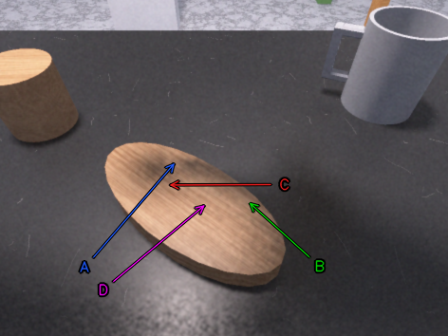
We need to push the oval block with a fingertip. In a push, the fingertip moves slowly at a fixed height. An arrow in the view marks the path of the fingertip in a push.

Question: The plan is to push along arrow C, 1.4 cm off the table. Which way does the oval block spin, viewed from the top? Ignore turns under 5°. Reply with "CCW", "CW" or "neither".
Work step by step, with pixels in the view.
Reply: The push goes from (270, 184) to (170, 185).
In the view, it goes mostly left.
The center of mass is at (186, 204).
The push's line passes above the center of mass.
Pushing left, above the center of mass, turns it counterclockwise.
Answer: CCW
